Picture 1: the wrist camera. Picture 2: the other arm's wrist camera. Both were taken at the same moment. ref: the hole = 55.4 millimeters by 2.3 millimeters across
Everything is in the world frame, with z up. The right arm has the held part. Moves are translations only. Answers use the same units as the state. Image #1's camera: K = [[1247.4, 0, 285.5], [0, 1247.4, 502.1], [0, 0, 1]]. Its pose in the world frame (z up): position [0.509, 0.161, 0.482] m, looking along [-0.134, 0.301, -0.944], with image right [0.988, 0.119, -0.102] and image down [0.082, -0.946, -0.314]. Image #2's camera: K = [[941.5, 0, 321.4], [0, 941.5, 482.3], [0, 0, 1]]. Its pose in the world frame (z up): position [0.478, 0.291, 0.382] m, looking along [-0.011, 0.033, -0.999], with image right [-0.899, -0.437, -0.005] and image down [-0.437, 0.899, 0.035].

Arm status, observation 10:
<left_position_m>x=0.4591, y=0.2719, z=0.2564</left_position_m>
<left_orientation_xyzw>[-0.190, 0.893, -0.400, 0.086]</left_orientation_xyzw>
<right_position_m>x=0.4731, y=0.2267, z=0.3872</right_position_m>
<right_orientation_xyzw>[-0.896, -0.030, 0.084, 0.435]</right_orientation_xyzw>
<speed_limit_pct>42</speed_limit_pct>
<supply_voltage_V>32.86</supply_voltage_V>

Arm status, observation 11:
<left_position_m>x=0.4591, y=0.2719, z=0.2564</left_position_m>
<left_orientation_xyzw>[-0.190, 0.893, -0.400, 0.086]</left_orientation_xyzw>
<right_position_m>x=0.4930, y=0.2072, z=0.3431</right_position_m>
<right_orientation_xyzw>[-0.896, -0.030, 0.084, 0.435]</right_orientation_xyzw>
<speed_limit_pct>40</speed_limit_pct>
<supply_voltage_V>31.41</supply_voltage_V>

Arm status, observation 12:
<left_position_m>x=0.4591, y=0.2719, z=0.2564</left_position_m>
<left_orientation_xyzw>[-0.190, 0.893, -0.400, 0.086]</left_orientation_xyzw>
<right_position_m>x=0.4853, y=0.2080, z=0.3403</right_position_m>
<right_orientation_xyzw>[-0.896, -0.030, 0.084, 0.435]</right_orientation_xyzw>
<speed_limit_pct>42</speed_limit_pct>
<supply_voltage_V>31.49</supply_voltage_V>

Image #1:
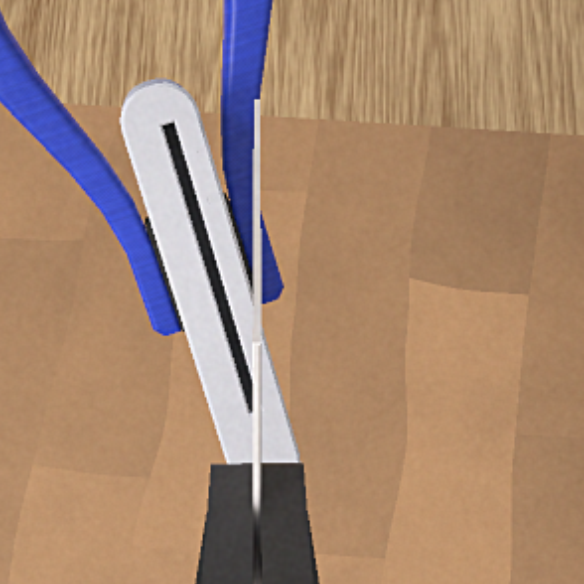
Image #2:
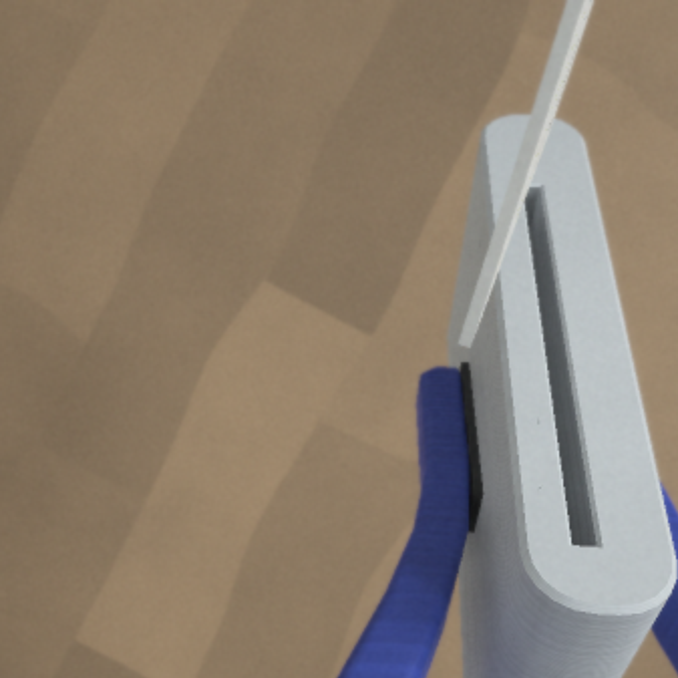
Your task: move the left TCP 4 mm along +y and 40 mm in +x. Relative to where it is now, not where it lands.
x=0.0400, y=0.0040, z=0.0000
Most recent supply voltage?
31.49 V
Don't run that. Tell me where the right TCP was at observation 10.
x=0.4731, y=0.2267, z=0.3872
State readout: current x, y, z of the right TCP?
x=0.4853, y=0.2080, z=0.3403
